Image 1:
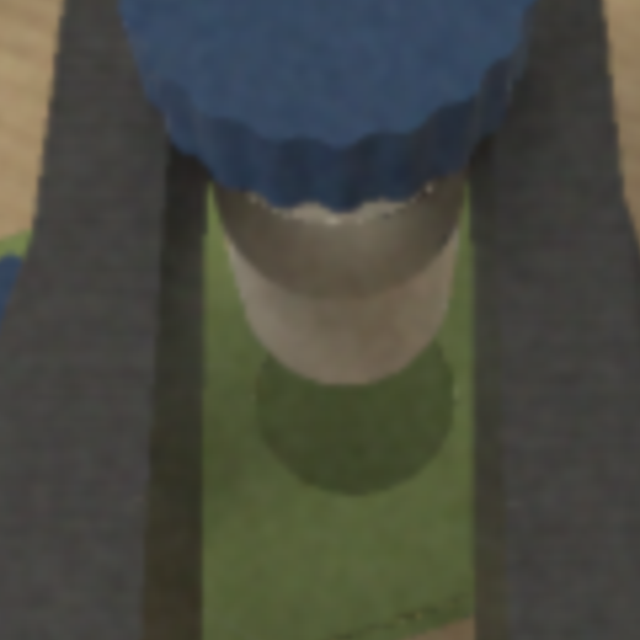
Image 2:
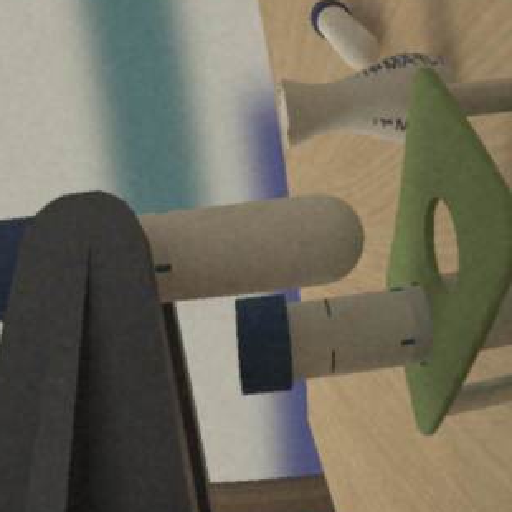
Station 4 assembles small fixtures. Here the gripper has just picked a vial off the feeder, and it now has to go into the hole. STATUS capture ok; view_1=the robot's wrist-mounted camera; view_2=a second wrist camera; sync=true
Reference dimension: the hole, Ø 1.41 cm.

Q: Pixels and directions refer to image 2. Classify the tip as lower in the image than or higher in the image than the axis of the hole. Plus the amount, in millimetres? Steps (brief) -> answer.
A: Tip at (362, 233), hole at (440, 247)
Gap along the axis ≈ 10.9 mm
Pushed straight in, it lands at (433, 223)
Its miss has a component of 24.6 px toward the top of the picture
Scale that way ≈ 7.08 px/mm
Offset = 24.6 / 7.08 = 3.5 mm
Final answer: 3.5 mm higher
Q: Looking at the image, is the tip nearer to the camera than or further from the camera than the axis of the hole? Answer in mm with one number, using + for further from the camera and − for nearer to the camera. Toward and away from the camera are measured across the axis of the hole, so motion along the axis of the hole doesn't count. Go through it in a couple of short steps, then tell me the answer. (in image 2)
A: Tip at (362, 233), hole at (440, 247)
Gap along the axis ≈ 10.9 mm
Pushed straight in, it lands at (433, 223)
Its miss has a component of 3.9 px further from the camera
Scale that way ≈ 2.21 px/mm
Offset = 3.9 / 2.21 = 1.8 mm
Final answer: 1.8
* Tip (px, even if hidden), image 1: (346, 306)
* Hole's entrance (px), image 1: (355, 397)
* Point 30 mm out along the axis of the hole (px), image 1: (349, 289)
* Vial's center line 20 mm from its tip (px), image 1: (341, 216)
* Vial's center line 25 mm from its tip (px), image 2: (189, 254)
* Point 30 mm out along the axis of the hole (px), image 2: (232, 274)
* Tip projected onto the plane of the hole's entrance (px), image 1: (349, 344)
